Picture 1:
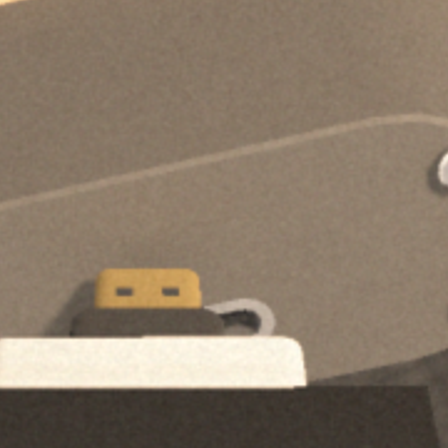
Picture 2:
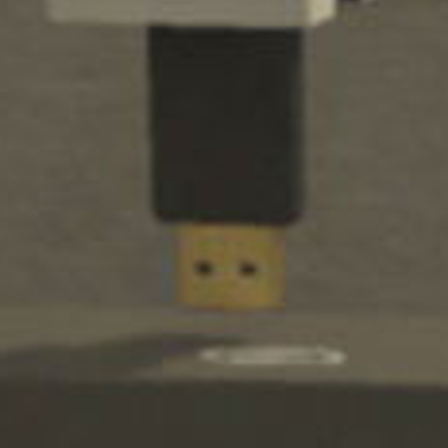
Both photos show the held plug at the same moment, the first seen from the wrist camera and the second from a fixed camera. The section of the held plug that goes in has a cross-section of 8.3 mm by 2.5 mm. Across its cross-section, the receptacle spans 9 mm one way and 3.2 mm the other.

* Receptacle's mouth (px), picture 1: (209, 330)
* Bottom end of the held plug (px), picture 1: (147, 279)
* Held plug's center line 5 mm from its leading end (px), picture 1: (147, 318)
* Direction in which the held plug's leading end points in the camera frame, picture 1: [-0.01, -0.67, 0.74]
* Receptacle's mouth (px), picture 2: (272, 356)
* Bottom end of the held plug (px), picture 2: (231, 307)
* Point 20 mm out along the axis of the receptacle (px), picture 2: (276, 98)
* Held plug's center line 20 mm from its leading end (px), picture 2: (225, 54)
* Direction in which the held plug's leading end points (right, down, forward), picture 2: [0.00, 0.96, 0.27]
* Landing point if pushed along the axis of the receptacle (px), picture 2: (231, 333)
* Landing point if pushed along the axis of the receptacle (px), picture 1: (146, 264)
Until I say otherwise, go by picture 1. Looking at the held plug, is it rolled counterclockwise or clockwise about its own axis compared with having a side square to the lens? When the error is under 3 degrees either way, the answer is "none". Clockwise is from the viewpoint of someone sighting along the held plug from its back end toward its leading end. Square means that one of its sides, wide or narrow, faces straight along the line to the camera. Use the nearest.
none
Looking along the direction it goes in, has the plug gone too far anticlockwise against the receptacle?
No
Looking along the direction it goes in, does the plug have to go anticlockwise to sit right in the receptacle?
Yes
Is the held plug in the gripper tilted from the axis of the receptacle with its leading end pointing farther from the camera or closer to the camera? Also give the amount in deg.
0 degrees
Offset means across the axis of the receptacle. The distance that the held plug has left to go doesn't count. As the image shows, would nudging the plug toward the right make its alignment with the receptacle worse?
No
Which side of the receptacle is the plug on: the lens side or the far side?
the lens side
